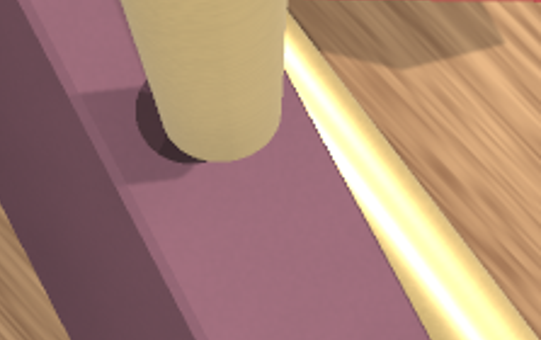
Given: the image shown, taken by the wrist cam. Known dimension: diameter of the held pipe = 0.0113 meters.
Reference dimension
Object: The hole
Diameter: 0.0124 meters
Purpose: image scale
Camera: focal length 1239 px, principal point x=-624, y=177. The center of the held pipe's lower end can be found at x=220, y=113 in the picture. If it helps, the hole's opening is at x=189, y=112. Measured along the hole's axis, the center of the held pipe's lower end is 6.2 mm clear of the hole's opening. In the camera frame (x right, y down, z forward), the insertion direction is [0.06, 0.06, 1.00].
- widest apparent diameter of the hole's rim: 108 px
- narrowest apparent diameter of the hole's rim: 102 px
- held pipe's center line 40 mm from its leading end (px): x=207, y=23
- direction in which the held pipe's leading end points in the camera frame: [0.58, 0.16, 0.80]
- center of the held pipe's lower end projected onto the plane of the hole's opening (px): x=188, y=118
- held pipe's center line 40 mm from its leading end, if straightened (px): x=518, y=61
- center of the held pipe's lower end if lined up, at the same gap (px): x=221, y=106

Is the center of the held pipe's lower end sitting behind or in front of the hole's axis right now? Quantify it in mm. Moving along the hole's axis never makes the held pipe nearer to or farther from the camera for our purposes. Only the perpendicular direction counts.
in front, 0.2 mm

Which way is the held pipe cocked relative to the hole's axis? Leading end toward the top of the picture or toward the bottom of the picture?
down

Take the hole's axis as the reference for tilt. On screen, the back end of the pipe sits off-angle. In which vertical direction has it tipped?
Up

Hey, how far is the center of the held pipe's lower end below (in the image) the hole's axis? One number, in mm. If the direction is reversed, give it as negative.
0.8

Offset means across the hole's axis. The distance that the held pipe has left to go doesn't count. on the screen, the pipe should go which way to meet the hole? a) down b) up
b

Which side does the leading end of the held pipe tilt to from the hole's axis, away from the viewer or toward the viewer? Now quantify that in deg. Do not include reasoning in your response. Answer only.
away, 30 degrees
